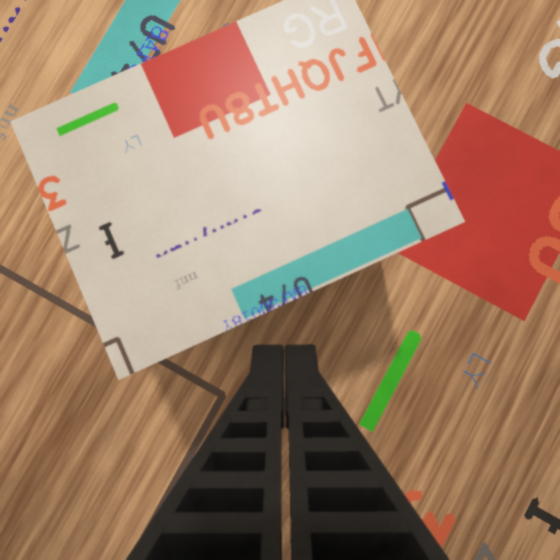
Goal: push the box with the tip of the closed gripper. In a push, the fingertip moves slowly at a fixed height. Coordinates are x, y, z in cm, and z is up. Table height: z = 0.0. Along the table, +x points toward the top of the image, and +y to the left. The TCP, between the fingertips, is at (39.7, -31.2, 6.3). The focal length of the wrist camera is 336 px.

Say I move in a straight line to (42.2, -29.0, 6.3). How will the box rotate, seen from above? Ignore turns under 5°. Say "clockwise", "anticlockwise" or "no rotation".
clockwise

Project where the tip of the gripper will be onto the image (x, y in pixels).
(211, 268)
